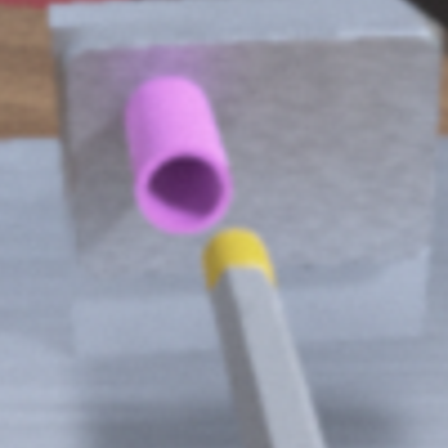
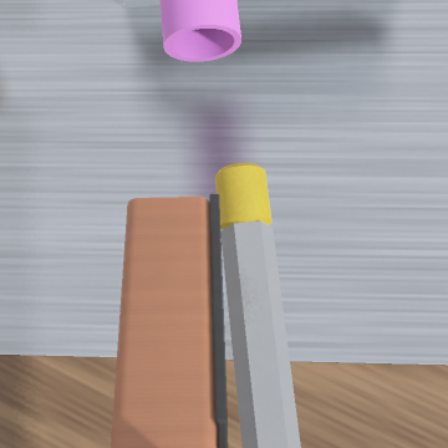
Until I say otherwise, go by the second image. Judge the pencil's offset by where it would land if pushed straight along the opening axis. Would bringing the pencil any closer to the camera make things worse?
Yes

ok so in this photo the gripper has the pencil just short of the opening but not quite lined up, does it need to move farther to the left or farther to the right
farther to the left

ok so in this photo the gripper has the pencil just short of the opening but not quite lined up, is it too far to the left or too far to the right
too far to the right

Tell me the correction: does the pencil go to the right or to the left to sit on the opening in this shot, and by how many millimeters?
To the left, 5.0 millimeters
